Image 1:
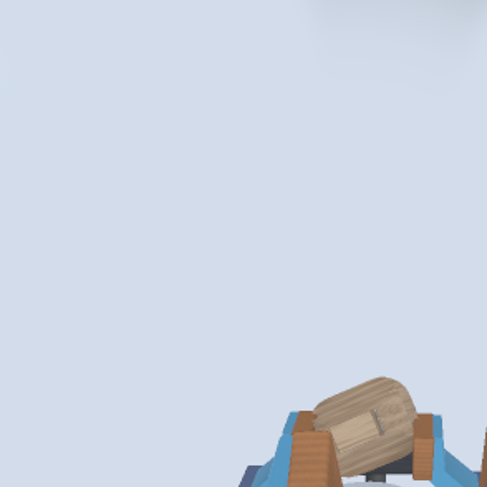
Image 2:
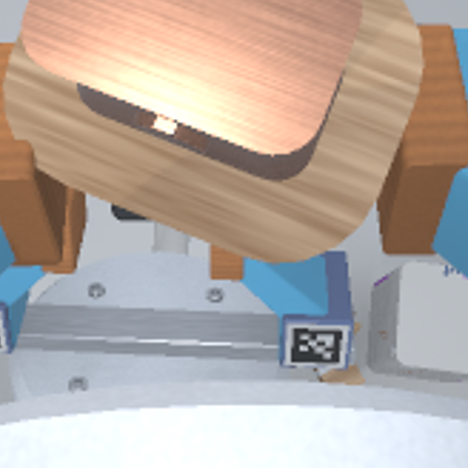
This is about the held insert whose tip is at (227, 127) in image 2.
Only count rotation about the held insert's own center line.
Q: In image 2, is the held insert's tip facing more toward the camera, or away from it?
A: Away
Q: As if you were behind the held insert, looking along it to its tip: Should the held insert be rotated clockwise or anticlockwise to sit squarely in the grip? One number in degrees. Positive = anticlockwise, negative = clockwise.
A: 24
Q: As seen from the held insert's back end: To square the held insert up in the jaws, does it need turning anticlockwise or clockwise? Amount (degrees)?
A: Anticlockwise, 24°
